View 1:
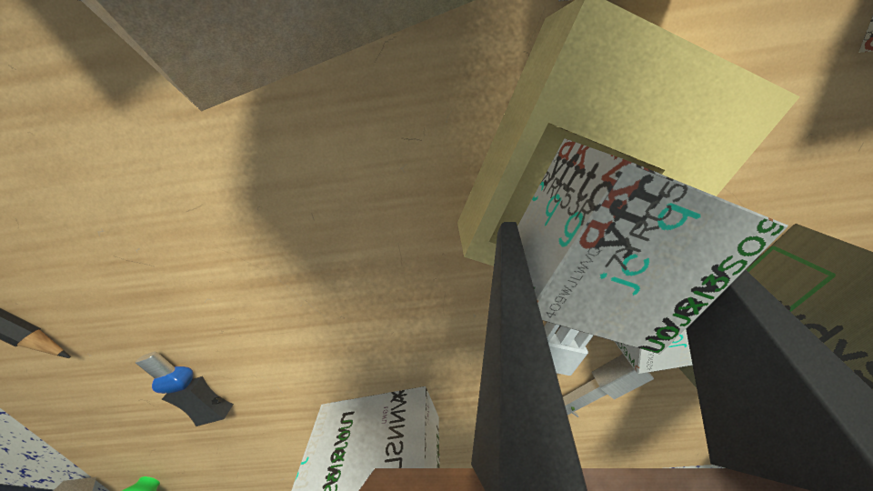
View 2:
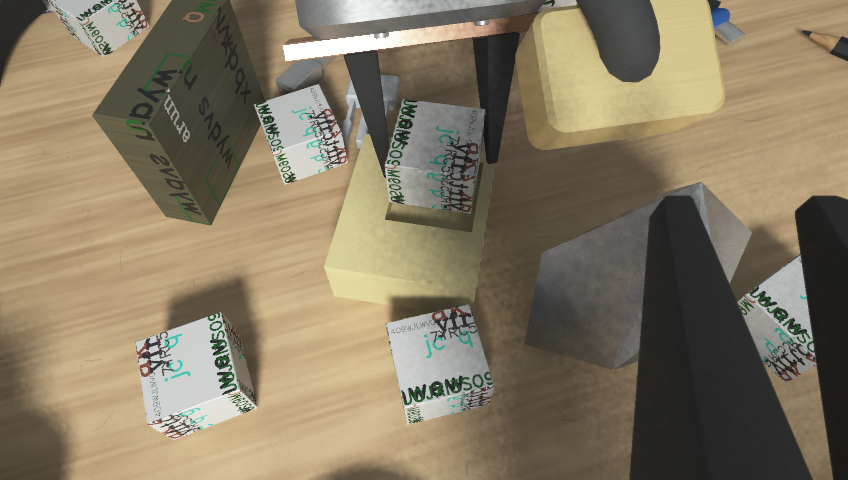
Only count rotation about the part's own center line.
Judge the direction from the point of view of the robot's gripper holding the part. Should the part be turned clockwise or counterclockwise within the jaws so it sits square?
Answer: Counterclockwise
